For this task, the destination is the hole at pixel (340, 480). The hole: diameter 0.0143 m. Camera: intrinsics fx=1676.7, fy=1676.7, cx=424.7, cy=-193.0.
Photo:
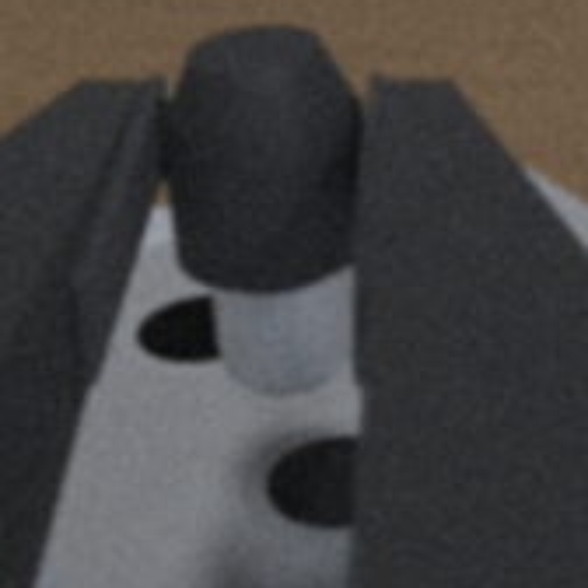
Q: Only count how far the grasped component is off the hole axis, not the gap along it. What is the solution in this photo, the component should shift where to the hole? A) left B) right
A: B
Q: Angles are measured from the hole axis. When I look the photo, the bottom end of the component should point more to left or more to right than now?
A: left
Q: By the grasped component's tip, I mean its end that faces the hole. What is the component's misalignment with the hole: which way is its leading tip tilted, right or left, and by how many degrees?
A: Right, 2.6 degrees
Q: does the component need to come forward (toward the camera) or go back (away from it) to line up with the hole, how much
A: forward, 11.9 mm
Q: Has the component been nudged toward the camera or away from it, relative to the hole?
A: Away from it
